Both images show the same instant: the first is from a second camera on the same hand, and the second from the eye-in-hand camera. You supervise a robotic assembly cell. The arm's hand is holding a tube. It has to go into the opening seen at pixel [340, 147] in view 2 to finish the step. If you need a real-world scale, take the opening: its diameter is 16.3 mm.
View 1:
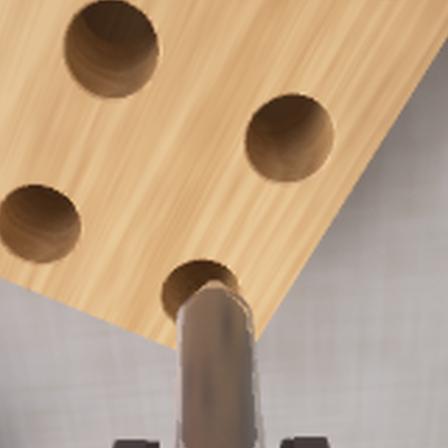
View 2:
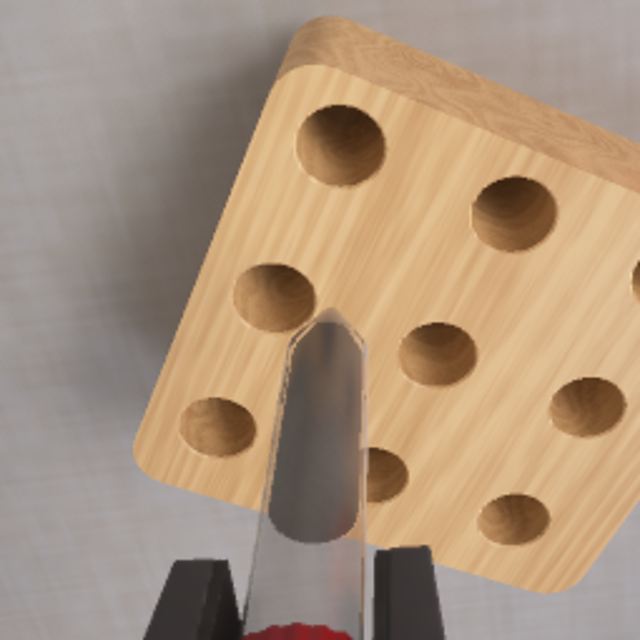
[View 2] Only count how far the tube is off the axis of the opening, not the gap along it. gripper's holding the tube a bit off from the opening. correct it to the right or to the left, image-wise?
to the left
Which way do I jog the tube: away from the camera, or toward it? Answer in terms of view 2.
toward
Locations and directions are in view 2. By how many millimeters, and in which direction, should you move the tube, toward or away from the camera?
17 mm toward the camera
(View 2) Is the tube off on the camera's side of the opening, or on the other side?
the other side
